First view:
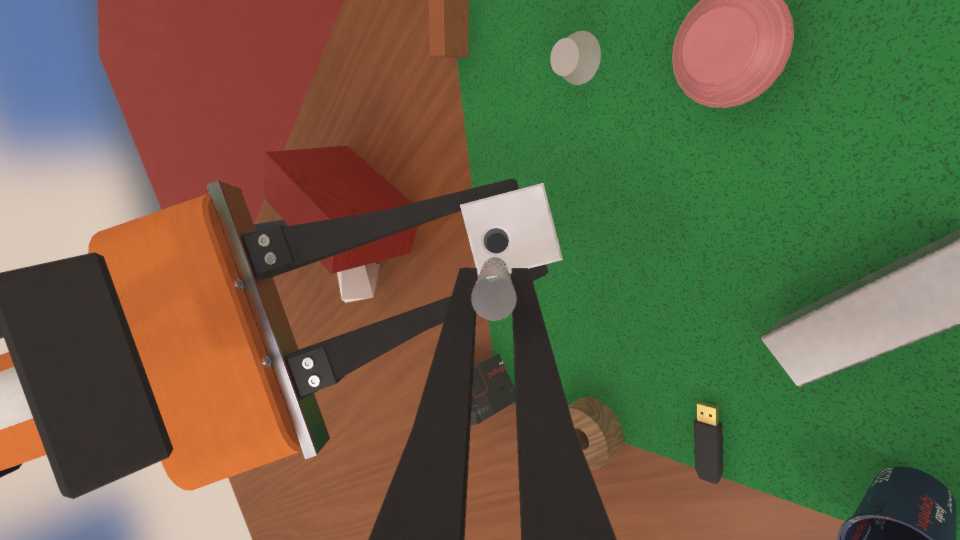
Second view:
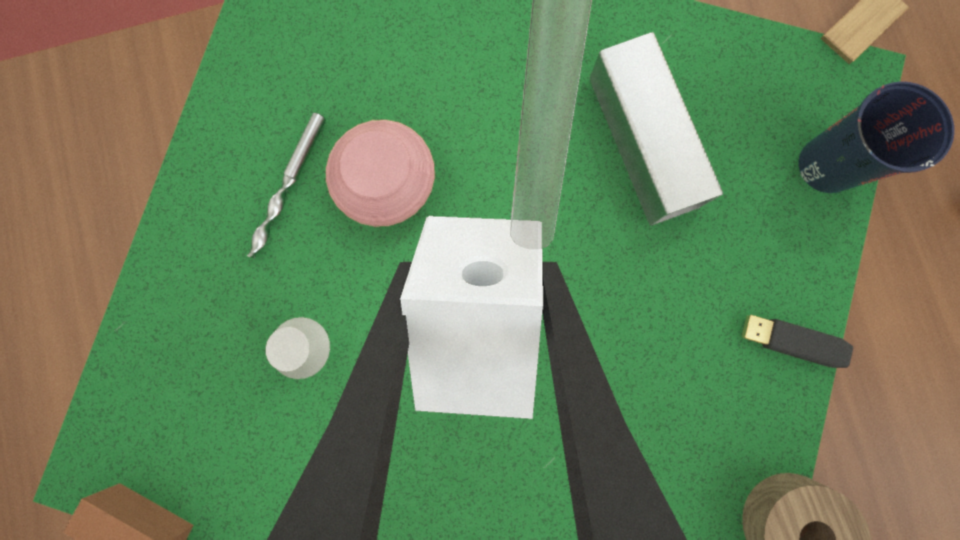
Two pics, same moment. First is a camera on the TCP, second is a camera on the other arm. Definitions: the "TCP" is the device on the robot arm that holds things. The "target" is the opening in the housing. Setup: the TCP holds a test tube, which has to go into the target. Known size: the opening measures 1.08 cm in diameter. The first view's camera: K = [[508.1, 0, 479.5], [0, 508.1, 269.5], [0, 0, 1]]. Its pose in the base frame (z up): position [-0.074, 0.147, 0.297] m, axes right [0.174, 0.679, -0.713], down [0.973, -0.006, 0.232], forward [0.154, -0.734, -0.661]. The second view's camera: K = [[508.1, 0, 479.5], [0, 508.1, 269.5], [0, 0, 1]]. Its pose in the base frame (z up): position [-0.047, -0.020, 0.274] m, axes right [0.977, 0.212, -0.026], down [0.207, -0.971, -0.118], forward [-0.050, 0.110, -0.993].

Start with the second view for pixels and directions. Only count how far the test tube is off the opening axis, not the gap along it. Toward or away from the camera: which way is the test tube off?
Toward the camera
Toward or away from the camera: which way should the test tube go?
Away from the camera
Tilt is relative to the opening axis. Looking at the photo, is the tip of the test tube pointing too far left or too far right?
It's pointing too far left.
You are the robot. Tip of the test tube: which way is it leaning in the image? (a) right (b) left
b
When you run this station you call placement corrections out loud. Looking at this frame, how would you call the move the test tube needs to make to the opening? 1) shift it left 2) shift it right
1
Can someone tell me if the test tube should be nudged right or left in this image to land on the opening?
It should be nudged left.
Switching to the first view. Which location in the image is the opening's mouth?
(496, 240)
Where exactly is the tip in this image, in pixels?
(494, 269)
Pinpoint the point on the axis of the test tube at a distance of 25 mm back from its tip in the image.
(494, 274)
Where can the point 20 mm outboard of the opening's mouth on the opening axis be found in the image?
(495, 238)
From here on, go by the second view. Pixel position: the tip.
(531, 238)
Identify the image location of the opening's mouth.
(482, 270)
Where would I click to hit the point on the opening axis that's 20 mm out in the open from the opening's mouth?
(482, 200)
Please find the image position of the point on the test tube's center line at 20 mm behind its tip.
(541, 157)
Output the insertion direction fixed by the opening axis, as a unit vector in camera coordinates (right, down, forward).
[0.01, 0.79, 0.61]
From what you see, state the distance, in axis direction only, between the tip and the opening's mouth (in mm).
12.5
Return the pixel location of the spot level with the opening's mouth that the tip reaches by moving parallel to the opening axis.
(528, 280)
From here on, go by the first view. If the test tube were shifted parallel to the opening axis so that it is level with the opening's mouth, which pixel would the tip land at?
(495, 268)
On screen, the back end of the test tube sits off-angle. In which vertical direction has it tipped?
Down
